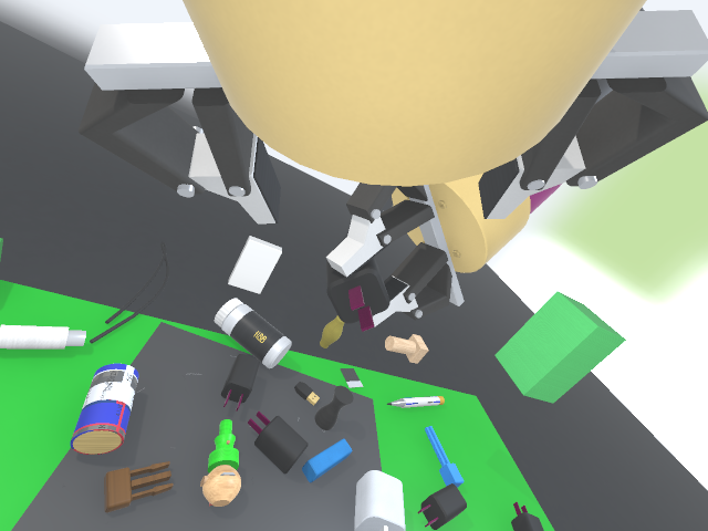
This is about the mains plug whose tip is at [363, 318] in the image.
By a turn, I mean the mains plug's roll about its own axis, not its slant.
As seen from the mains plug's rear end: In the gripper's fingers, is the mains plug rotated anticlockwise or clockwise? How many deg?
2° anticlockwise

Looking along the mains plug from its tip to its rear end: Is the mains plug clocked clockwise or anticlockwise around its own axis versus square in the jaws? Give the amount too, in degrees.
2° clockwise

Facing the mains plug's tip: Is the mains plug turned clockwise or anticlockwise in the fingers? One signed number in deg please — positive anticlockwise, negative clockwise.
-2
